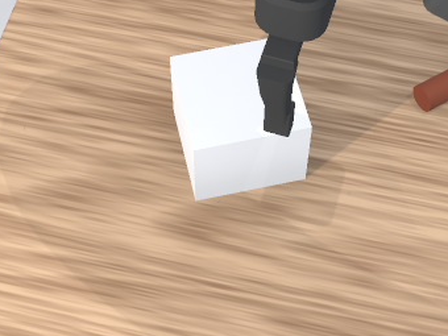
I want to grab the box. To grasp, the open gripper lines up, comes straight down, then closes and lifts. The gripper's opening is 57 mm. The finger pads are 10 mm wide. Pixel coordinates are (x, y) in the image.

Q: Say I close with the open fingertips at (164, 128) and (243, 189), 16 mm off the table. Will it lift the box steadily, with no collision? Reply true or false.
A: false
